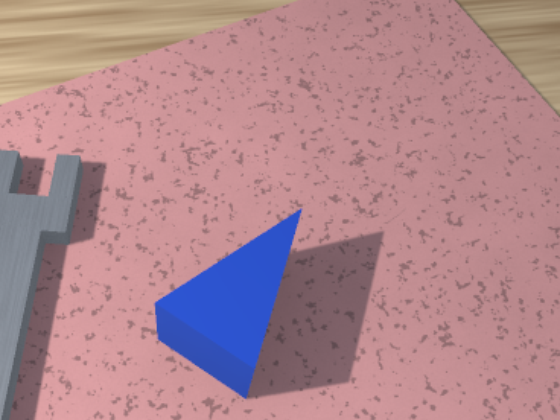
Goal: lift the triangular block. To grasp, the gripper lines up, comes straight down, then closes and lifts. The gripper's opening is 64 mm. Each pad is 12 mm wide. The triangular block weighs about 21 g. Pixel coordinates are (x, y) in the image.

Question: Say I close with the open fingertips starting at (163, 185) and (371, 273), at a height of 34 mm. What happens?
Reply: A finger catches its edge, and pushes it aside.
